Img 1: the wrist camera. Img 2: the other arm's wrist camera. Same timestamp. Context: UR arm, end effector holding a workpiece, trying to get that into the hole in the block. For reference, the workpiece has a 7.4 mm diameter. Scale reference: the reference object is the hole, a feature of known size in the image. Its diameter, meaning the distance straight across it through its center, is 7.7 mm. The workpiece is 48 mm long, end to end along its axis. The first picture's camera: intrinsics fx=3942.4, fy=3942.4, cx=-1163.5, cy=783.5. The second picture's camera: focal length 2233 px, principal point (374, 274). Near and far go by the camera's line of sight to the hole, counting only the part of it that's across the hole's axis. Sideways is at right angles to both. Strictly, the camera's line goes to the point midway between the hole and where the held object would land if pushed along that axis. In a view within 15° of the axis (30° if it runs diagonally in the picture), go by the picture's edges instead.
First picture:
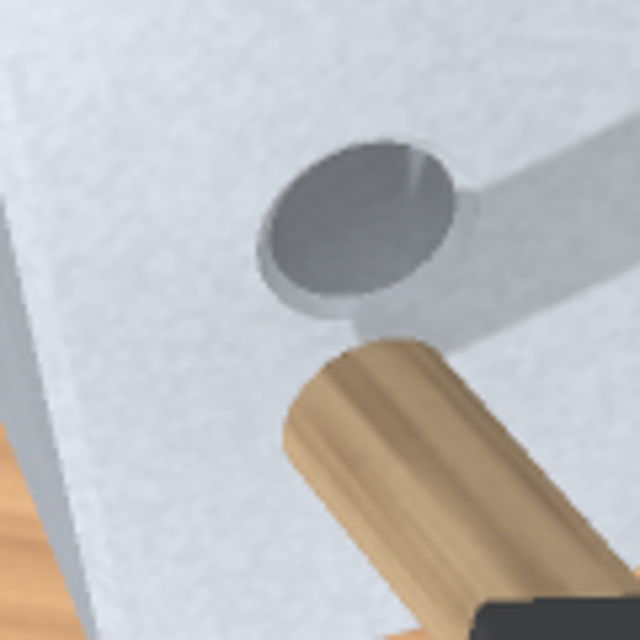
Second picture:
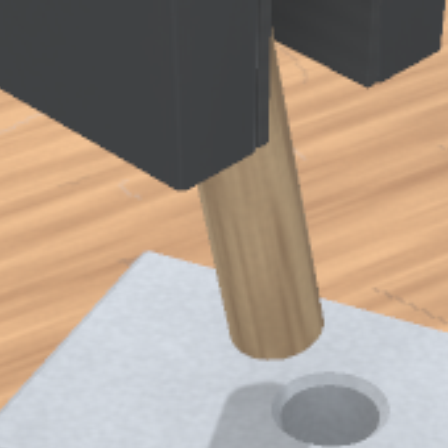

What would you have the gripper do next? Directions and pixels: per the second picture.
Swing the workpiece's rear end 8 deg right and 7 deg away from the camera, pivoting on its tip. Shift the workpiece 4.1 mm right and 4.3 mm toward the camera. Then push it straight in.
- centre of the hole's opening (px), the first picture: (367, 230)
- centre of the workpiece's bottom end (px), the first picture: (354, 397)
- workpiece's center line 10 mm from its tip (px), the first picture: (472, 537)
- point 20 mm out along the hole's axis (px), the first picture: (522, 509)
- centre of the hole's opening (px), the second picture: (330, 408)
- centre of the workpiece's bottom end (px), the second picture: (278, 335)
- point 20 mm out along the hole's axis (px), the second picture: (335, 192)
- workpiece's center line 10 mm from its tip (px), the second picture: (259, 240)
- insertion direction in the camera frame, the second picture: [-0.03, 0.81, 0.58]
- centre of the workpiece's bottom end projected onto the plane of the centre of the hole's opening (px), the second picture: (278, 373)
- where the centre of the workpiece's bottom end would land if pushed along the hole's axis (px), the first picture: (329, 347)
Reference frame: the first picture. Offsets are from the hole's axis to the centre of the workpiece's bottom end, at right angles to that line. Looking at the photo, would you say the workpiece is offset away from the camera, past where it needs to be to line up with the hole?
Yes
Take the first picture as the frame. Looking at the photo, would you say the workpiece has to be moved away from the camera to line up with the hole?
No
